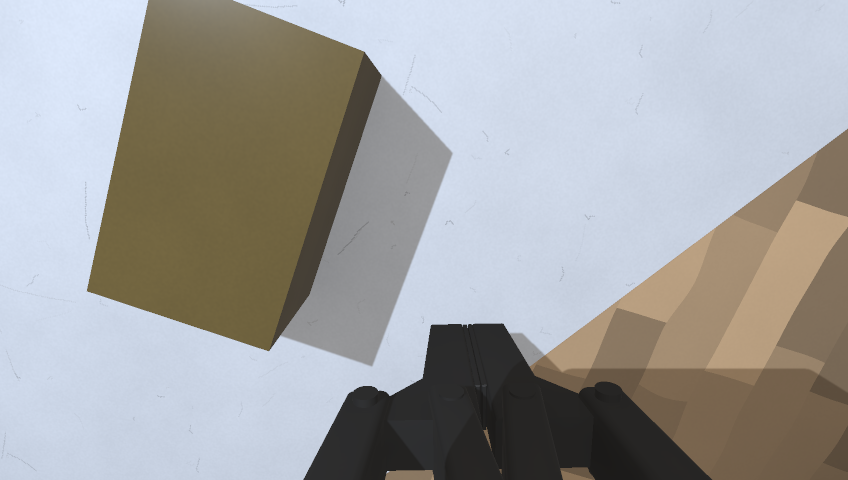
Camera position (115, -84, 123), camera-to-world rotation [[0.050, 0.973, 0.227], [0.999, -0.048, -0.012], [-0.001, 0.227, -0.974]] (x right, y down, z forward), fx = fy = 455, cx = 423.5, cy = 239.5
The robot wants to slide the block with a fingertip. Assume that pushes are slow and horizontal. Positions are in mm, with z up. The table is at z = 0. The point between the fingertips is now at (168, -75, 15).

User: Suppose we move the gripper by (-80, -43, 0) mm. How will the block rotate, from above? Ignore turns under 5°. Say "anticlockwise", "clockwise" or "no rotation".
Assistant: anticlockwise

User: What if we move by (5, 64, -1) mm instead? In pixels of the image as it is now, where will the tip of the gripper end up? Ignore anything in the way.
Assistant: (713, 347)
